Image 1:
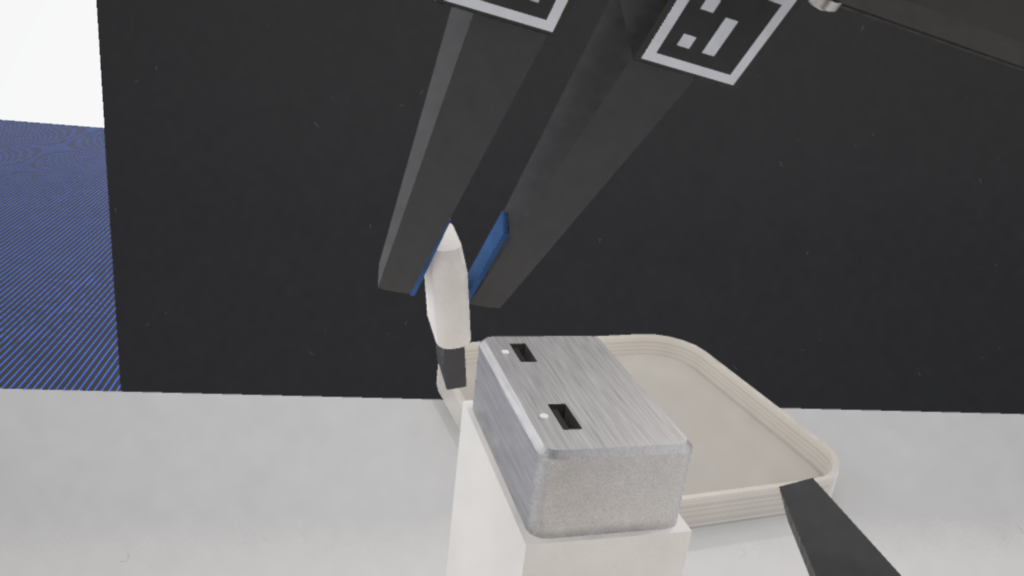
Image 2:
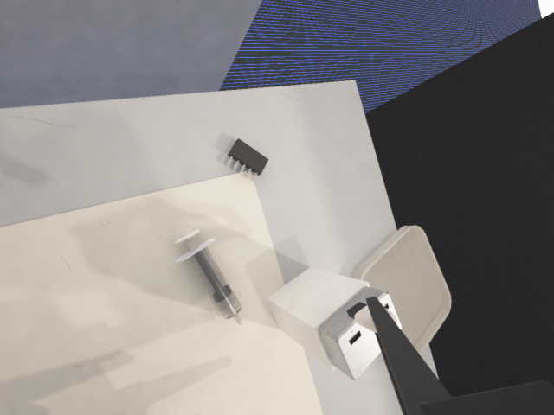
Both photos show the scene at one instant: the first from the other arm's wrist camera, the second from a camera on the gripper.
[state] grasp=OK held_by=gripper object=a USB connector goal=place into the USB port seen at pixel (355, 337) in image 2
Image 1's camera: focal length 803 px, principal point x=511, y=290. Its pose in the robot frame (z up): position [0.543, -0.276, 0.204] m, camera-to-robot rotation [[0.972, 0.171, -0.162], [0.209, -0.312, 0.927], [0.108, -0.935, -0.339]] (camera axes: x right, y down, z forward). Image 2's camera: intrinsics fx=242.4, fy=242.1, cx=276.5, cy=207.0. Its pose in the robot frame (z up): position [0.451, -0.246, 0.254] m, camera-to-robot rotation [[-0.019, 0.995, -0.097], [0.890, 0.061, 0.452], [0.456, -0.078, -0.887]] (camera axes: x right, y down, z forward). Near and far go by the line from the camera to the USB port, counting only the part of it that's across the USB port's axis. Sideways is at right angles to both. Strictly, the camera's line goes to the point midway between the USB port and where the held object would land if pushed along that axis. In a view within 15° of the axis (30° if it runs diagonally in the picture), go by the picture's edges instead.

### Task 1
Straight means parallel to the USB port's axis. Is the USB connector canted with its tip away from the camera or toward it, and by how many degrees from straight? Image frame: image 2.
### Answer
Tip away from the camera, 13°

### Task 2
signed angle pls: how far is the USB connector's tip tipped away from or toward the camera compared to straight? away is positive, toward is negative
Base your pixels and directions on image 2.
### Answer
+13°

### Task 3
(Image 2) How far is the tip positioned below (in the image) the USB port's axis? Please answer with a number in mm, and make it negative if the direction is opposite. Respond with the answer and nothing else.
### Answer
-17.6

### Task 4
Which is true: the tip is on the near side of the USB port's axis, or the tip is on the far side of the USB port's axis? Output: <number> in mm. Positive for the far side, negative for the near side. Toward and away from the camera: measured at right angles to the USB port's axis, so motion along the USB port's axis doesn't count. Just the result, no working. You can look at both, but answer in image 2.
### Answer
-21.9

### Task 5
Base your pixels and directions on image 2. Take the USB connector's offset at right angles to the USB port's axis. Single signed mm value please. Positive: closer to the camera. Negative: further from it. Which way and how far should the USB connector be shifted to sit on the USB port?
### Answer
-21.9

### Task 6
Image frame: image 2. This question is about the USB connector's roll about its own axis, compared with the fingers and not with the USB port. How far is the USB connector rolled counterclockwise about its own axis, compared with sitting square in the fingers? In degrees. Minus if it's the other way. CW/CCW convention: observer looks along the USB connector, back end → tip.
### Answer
3
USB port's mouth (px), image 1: x=564, y=416
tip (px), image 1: x=451, y=373
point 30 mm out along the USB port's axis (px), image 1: x=581, y=298
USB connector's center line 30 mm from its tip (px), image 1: x=444, y=255
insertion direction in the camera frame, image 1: [-0.11, 0.93, 0.34]
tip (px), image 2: x=354, y=309
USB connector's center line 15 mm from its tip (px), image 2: x=367, y=314
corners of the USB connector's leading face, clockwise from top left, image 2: x=346, y=310, x=359, y=301, x=362, y=307, x=349, y=316
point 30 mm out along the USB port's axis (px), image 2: x=390, y=356
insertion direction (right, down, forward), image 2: [-0.46, 0.08, 0.89]
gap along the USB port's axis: 11.5 mm
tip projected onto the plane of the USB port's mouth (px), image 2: x=342, y=304
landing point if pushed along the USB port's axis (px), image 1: x=447, y=418

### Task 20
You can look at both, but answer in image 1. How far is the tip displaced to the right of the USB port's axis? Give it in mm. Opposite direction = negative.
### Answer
-27.0
